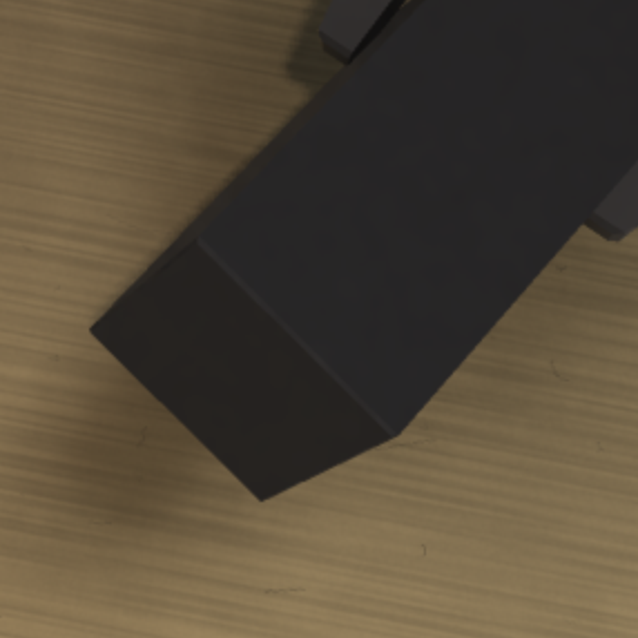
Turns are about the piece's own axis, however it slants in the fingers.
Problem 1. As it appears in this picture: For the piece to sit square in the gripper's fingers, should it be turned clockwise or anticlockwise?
anticlockwise
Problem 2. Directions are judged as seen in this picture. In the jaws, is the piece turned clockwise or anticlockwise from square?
clockwise
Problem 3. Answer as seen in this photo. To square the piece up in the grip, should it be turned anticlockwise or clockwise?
anticlockwise
